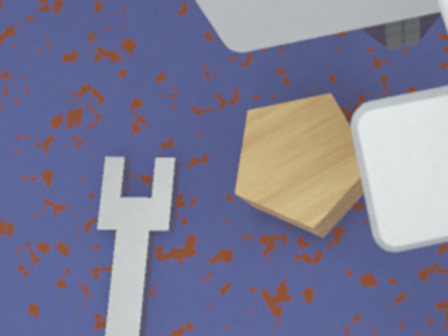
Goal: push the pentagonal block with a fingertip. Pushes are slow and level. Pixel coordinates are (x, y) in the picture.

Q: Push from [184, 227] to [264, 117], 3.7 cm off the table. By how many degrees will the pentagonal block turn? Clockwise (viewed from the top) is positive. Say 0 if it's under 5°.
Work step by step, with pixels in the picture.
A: In the picture, it goes mostly up.
The center of mass is at [305, 165]. Projected to the push's height, it's at [301, 159].
The push's line passes left of the center of mass.
Pushing up, left of the center of mass, turns it clockwise.
Answer: 19
